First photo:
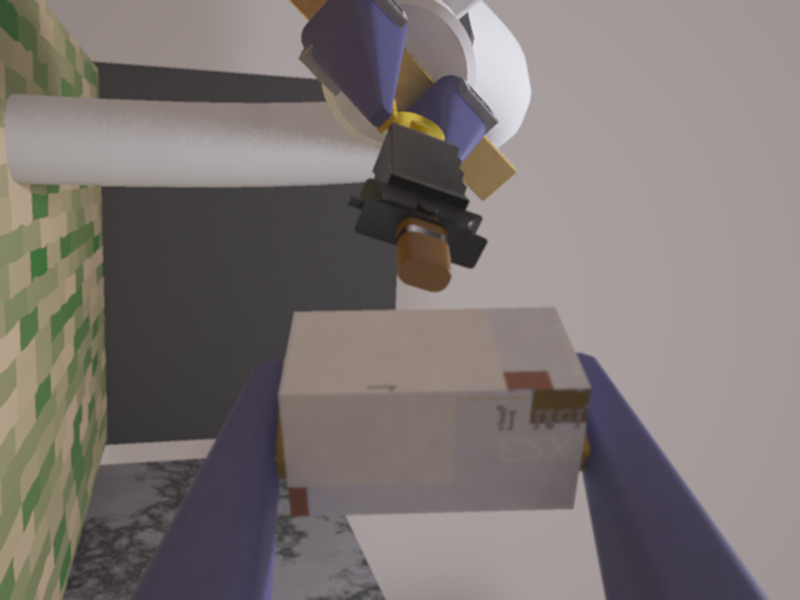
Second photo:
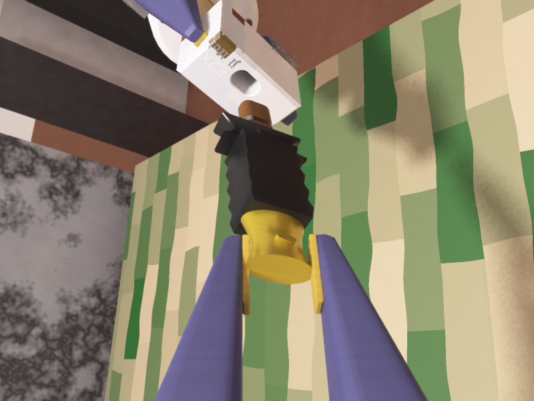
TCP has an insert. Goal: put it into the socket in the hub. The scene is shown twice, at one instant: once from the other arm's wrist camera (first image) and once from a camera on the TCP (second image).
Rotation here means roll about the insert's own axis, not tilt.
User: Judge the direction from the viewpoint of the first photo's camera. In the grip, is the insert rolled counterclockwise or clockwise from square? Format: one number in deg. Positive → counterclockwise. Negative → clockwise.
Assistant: 25
